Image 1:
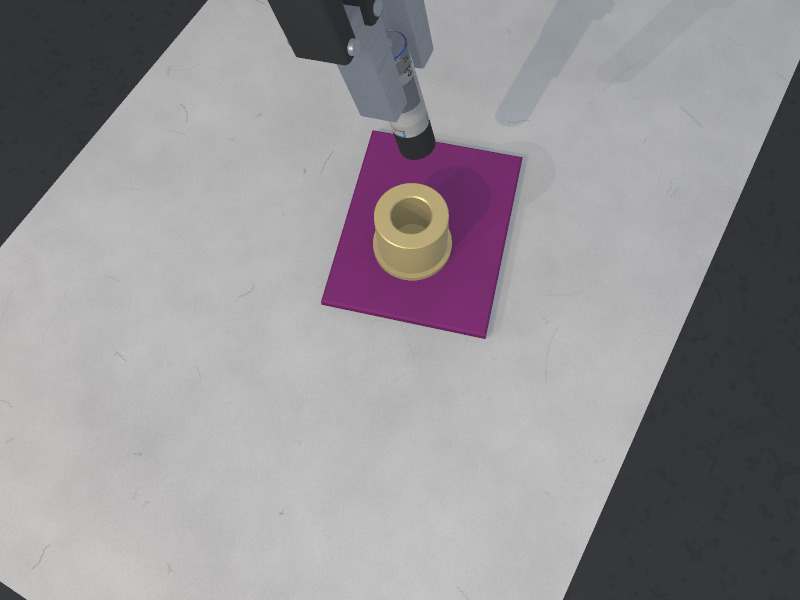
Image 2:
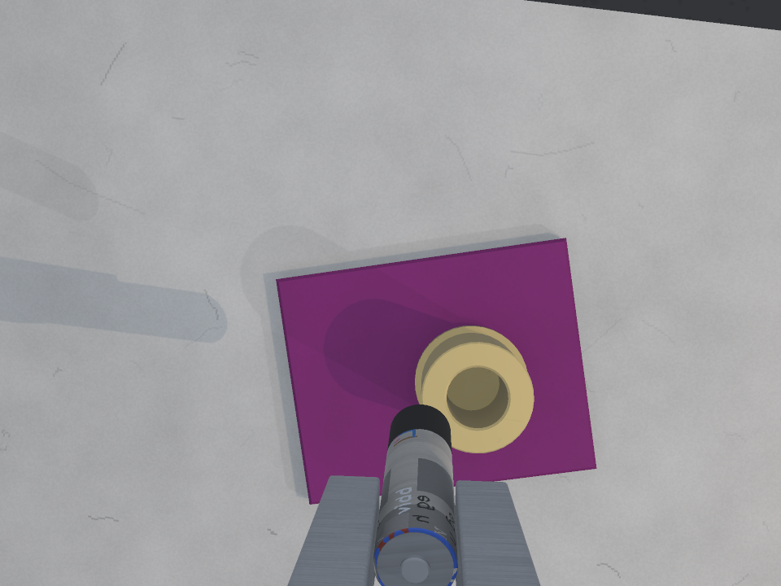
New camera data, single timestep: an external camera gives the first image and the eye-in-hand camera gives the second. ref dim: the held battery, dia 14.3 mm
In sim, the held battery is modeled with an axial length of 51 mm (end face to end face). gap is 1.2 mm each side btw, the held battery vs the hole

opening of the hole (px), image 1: x=411, y=214
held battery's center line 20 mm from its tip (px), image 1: x=405, y=109
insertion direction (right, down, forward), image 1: [0.03, 0.38, 0.93]
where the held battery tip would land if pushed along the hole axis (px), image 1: x=418, y=182
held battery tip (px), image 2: x=420, y=431
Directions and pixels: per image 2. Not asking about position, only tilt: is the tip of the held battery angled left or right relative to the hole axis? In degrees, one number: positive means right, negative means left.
+1
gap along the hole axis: 26 mm
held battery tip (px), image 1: x=417, y=145
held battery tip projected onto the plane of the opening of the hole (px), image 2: x=420, y=408
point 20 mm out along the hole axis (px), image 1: x=410, y=189
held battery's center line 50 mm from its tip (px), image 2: x=415, y=566
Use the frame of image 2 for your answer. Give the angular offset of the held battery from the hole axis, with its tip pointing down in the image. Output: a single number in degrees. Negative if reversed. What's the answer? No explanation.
-12
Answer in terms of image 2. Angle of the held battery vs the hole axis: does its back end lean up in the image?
no
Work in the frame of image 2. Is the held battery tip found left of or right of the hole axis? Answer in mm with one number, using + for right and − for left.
-15
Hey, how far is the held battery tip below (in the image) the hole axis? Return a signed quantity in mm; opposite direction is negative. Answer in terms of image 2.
+3
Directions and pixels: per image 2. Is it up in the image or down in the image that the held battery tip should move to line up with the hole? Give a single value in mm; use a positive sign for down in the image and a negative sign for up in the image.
-3
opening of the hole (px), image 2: x=477, y=398
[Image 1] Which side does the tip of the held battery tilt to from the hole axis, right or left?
right
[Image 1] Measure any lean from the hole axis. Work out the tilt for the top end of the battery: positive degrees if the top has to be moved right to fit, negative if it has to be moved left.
+11°
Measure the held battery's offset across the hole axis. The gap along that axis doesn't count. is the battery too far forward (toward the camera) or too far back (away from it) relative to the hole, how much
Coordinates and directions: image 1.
too far back, 15 mm
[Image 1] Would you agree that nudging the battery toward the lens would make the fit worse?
No
